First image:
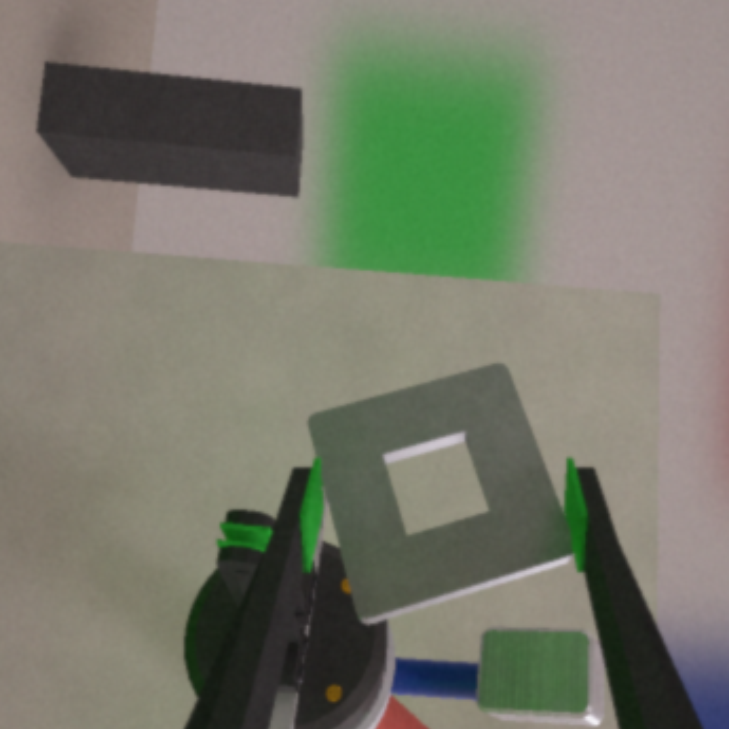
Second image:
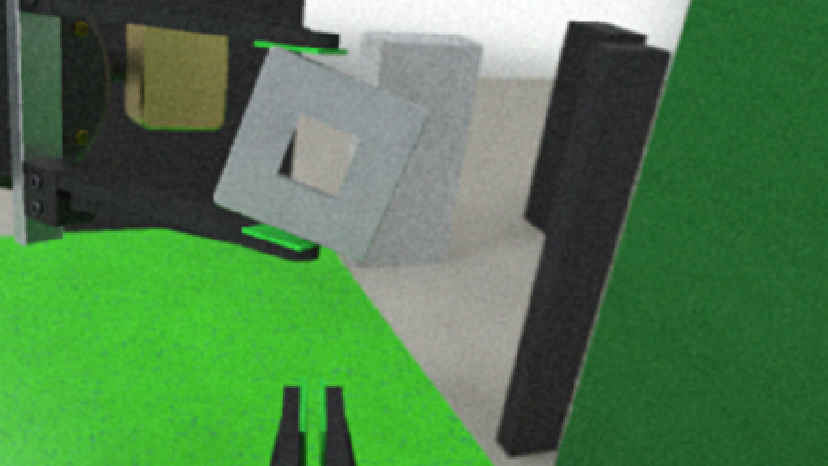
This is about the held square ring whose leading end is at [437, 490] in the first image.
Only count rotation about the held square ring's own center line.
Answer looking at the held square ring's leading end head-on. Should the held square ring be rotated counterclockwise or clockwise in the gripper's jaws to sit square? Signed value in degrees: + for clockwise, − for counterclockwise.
-17
